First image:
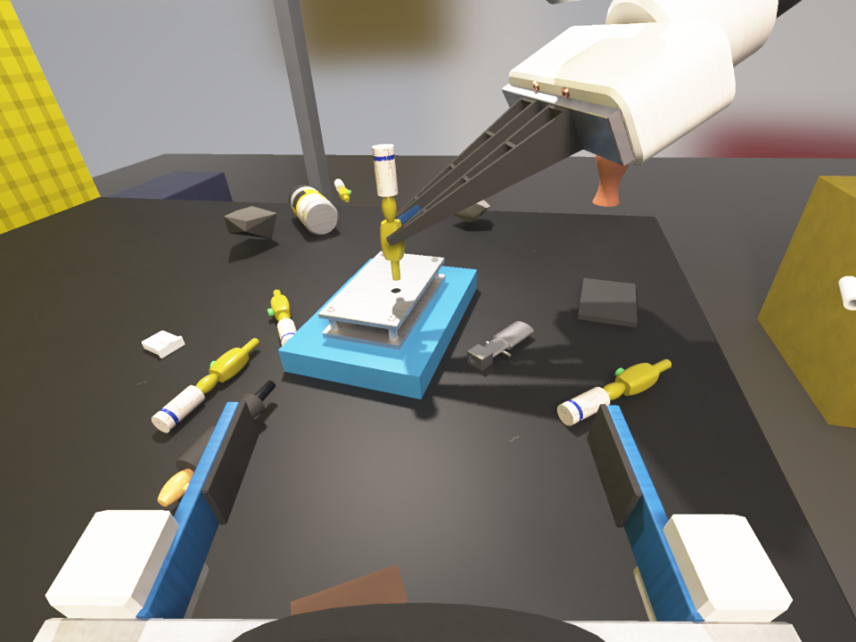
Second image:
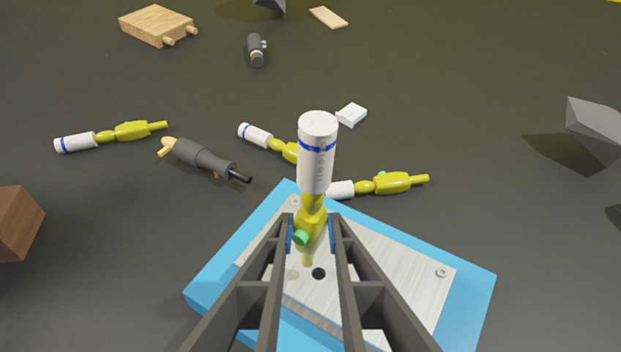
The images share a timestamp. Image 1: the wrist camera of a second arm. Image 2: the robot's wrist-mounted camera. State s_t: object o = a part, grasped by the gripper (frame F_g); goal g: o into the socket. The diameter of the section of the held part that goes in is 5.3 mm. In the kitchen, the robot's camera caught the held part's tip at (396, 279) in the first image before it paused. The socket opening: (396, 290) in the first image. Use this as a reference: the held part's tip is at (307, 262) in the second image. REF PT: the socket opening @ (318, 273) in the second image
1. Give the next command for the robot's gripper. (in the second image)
Tilt the part's back end 3° to the left, pivoting on its tip. Shift the part 5.0 mm to the right and 0.7 mm further from the camera. Then slide it straight in.
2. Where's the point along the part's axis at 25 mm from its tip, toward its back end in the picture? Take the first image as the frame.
(392, 238)
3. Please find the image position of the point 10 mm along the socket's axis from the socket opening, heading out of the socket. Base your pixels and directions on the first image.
(394, 276)
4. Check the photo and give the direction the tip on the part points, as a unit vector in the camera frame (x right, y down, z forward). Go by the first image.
[0.06, 0.86, 0.51]
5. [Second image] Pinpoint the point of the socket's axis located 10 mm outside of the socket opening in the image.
(319, 261)
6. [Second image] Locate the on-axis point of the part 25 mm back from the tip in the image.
(310, 227)
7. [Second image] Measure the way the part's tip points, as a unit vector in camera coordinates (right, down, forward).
[-0.05, 0.69, 0.73]
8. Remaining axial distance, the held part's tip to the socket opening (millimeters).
10.4 mm
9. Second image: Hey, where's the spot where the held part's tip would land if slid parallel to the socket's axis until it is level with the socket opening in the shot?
(307, 274)
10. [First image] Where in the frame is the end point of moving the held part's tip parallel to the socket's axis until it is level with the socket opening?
(398, 294)
